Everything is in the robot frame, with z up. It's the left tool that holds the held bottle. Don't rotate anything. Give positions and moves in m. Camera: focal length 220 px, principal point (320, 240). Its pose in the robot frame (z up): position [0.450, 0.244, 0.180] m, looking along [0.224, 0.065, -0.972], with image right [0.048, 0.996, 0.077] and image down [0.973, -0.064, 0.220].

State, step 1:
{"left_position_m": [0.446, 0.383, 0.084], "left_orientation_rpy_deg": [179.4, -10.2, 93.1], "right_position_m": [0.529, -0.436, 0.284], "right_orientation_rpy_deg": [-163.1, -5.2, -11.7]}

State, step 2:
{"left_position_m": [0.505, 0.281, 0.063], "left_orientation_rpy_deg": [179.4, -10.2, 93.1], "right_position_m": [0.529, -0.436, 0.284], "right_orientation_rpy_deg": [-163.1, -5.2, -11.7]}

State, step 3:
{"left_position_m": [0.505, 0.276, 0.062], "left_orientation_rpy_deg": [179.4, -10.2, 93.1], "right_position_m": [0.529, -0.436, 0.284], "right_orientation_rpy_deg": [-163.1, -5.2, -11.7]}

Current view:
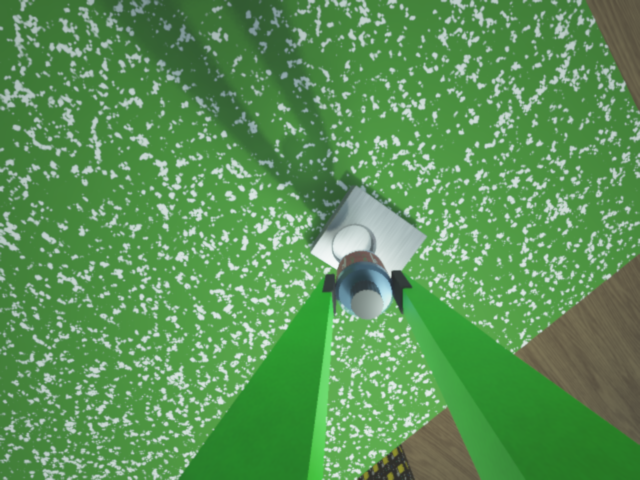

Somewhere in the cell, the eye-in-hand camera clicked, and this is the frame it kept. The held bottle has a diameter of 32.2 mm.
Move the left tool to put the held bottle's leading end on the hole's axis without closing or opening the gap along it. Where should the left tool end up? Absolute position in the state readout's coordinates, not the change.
[0.499, 0.282, 0.062]
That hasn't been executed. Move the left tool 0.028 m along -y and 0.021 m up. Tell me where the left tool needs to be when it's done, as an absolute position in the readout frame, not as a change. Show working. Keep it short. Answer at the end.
Now at [0.505, 0.276, 0.062]
Move by [0.000, -0.028, 0.021]
x: 0.505 + 0.000 = 0.505
y: 0.276 - 0.028 = 0.248
z: 0.062 + 0.021 = 0.083
=> [0.505, 0.248, 0.083]
